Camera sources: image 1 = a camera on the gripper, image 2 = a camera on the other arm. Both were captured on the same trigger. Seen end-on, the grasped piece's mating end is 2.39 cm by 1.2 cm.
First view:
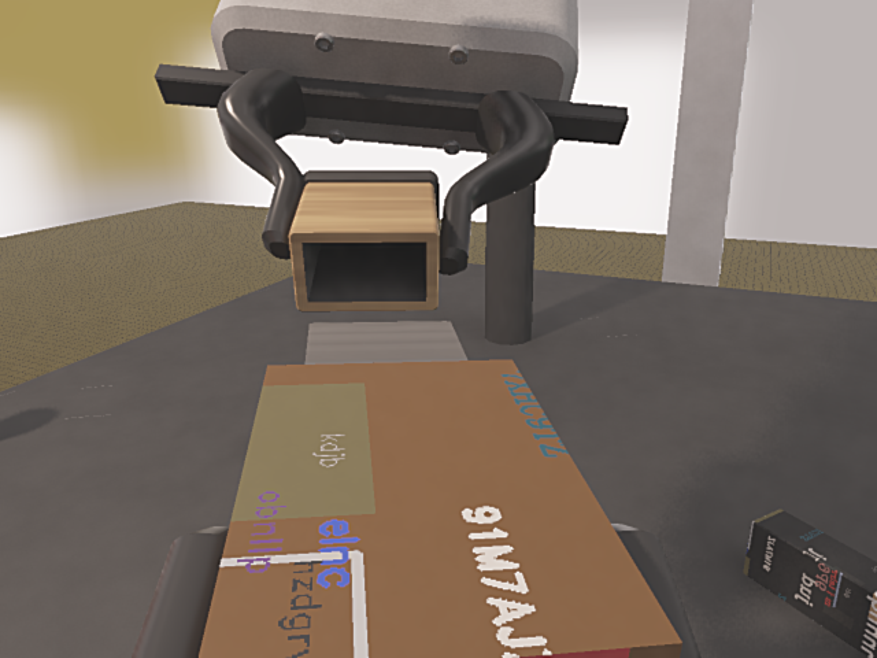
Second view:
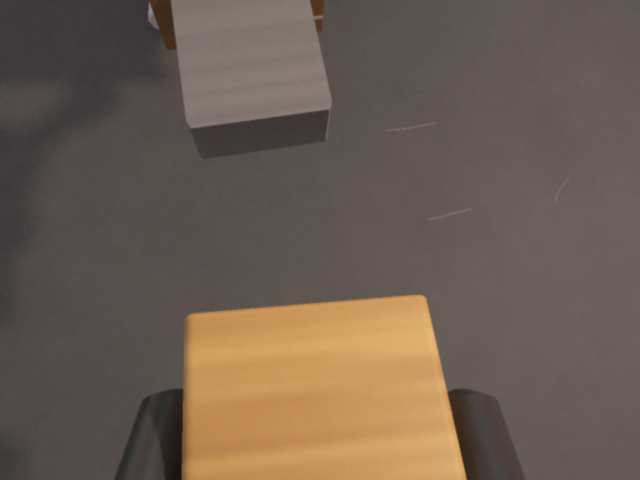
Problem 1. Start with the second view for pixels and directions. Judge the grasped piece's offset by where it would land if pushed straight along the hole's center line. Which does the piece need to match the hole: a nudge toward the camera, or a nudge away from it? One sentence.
It needs a nudge away from the camera.
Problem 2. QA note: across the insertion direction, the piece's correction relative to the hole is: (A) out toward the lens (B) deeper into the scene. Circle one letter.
B
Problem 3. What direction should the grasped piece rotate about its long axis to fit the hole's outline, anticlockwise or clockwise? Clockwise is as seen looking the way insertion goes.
Anticlockwise
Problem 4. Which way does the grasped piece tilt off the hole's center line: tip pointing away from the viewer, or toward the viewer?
Away
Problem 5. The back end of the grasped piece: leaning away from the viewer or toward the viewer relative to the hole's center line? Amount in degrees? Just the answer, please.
12 deg toward
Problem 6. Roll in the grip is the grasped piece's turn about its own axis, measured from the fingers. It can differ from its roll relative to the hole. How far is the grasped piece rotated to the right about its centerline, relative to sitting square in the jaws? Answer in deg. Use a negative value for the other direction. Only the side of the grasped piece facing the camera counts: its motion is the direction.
-1
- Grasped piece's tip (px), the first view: [380, 352]
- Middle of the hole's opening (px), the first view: [365, 272]
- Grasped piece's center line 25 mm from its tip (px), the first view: [390, 420]
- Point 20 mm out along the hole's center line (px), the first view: [361, 320]
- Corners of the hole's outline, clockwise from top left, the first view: [301, 242], [426, 242], [426, 301], [307, 302]
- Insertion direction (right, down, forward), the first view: [-0.05, -0.53, 0.85]
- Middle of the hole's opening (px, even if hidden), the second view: [305, 327]
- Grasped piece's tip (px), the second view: [263, 135]
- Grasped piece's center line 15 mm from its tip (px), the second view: [250, 62]
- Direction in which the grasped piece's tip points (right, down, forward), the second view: [0.18, 0.94, -0.27]
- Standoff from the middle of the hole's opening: 34.4 mm
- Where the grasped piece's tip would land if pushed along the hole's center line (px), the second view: [277, 324]
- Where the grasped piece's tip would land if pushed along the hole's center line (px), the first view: [384, 263]
